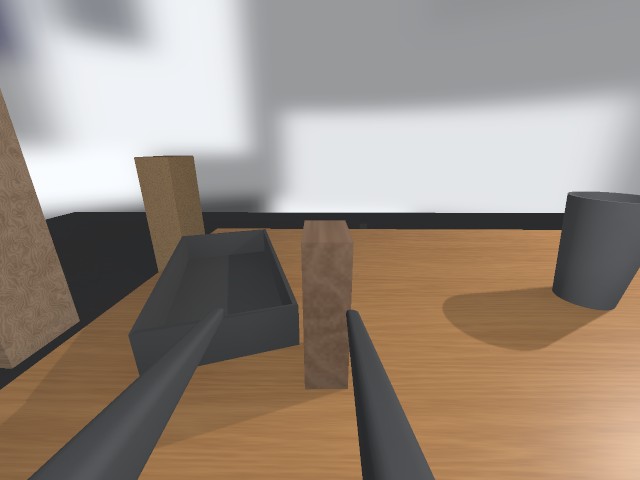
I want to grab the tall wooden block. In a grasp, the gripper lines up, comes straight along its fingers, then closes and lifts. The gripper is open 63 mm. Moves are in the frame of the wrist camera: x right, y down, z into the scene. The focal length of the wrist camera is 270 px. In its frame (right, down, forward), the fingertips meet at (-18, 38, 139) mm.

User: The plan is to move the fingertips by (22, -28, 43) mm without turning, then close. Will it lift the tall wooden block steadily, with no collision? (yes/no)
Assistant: yes

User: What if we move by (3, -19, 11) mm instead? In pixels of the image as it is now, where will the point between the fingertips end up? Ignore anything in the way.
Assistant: (293, 273)

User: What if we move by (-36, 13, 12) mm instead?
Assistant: (224, 329)

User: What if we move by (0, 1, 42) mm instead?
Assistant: (293, 298)

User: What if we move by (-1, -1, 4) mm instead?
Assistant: (284, 308)
